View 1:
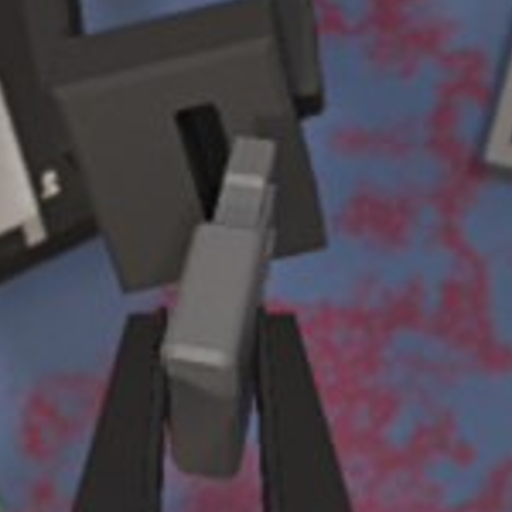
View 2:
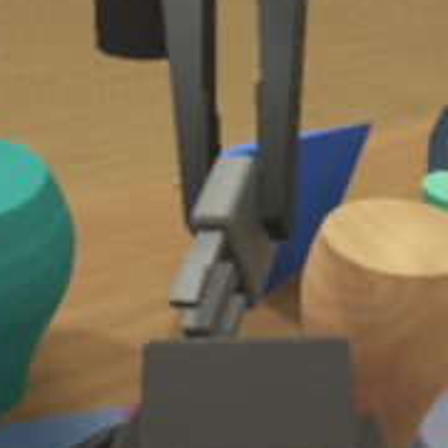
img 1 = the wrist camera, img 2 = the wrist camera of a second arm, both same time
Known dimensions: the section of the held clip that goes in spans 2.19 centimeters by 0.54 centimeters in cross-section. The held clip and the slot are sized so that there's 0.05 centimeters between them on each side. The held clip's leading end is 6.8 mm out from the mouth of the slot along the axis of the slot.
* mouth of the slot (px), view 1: [215, 176]
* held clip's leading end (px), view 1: [256, 189]
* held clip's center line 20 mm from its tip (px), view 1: [227, 310]
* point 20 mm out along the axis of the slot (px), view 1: [216, 256]
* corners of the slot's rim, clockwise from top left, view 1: [172, 111], [216, 101], [256, 237], [214, 247]
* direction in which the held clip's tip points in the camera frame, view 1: [0.20, -0.63, 0.75]
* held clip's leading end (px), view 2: [196, 336]
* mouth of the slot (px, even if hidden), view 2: [230, 374]
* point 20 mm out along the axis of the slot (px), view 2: [229, 270]
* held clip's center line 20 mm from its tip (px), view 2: [229, 254]
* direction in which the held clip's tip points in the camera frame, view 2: [-0.26, 0.69, -0.68]
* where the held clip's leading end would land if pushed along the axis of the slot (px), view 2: [196, 374]
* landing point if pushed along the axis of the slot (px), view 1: [254, 164]
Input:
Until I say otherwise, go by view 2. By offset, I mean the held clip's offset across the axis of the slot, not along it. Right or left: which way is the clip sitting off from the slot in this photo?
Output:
left
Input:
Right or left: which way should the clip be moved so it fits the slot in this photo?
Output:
right
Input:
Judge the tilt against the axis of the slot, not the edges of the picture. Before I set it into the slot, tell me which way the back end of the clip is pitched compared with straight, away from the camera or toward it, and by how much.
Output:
Away from the camera by 13°
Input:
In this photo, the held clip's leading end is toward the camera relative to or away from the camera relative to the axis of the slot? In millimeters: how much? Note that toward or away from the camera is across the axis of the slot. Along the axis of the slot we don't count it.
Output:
0 mm
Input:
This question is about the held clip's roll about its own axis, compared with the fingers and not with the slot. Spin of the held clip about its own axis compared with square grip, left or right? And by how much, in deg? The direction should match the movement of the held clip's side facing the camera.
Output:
2° right
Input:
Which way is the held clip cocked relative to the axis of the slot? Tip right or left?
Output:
left
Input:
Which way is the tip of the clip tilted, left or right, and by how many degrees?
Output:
Left, 17 degrees
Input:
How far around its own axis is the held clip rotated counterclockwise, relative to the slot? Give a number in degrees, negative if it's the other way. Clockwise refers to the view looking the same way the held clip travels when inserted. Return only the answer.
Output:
-15
